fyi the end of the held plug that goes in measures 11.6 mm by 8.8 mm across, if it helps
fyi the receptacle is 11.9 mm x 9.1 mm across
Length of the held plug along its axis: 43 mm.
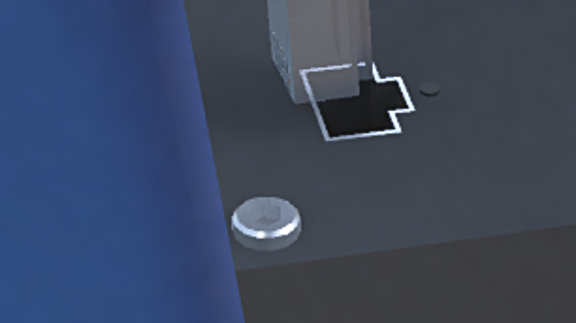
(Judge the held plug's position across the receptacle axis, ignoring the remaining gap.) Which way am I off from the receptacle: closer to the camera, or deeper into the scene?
Closer to the camera.

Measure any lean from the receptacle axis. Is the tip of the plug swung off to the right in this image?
Yes.

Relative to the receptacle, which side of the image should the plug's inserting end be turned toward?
Left

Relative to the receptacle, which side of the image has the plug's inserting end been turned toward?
Right

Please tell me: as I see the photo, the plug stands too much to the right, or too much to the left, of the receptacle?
Too much to the left

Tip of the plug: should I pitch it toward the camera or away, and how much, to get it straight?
Away, 9°

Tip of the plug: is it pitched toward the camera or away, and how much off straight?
Toward, 9°

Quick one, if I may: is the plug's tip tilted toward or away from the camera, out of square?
Toward
